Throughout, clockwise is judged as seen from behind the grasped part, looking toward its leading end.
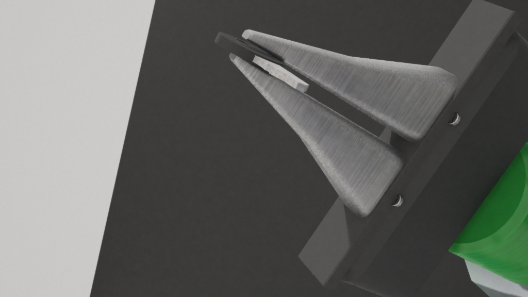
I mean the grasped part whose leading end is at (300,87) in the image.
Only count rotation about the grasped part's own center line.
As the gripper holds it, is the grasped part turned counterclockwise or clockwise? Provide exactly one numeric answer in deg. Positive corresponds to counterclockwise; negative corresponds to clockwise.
-7
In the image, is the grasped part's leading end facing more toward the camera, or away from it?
toward
